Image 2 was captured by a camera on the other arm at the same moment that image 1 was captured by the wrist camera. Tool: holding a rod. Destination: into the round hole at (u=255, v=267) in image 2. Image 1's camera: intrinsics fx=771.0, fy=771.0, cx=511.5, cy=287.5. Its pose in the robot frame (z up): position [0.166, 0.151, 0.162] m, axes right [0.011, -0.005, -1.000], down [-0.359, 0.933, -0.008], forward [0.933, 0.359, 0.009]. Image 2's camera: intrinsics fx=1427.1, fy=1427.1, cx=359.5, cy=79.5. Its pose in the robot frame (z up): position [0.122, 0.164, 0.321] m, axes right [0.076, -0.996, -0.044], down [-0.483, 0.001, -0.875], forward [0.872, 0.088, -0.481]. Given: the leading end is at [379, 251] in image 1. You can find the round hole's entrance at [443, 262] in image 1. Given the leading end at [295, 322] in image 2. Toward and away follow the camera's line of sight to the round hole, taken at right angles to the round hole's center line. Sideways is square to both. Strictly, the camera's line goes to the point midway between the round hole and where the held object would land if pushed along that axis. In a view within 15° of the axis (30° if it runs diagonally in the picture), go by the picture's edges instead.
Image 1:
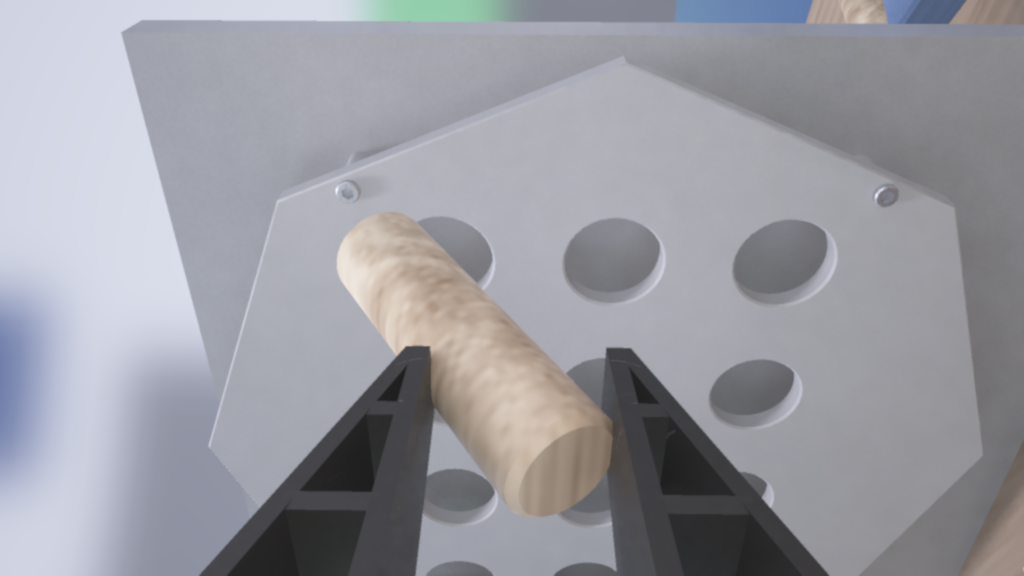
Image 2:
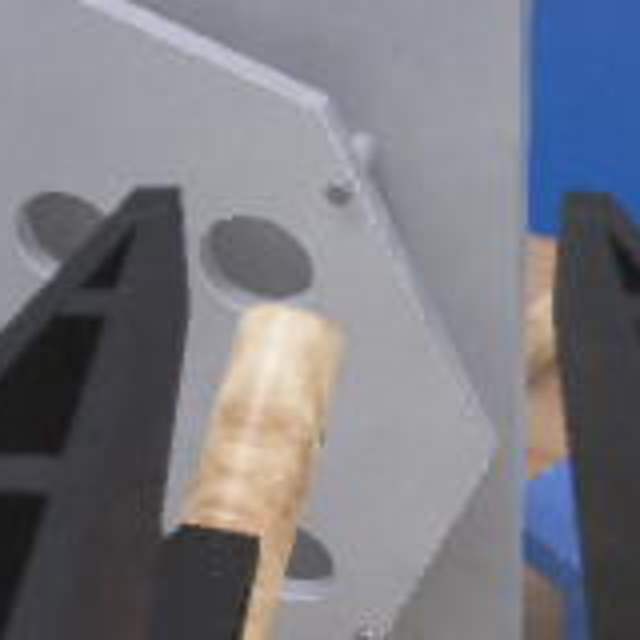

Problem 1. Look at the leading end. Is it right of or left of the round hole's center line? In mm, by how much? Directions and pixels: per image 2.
9.9 mm right
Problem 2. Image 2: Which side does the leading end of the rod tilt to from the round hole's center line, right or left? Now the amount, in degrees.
12° left
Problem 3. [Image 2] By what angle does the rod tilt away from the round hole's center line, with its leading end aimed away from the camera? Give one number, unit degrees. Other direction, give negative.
-30
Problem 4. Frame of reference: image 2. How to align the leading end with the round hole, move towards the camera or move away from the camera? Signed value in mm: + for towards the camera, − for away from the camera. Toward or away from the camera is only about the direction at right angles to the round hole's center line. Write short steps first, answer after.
Image 2: leading end at [295, 322], round hole at [255, 267]
Image 1: leading end at [379, 251], round hole at [443, 262]
Let g be the gap along the axis, d the offset away from image 2's camera, and s the offset to the right in image 2
s ≈ 9.9 mm
In image 2 it looks 4.1 mm out along the axis: 0.67 g + 0.75 d - 0.02 s = 4.1
In image 1 it looks -11.0 mm across the axis (right is positive): 0.96 d + 0.27 s = -11.0
Solving: g = 22.4 mm, d = -14.2 mm
Answer: -14.2
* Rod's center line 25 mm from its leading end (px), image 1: [446, 329]
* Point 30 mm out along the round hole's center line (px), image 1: [428, 350]
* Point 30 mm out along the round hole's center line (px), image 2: [189, 382]
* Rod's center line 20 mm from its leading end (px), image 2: [259, 451]
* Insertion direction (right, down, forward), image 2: [0.27, -0.47, 0.84]
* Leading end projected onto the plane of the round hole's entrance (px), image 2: [338, 237]
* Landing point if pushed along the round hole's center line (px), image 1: [397, 194]
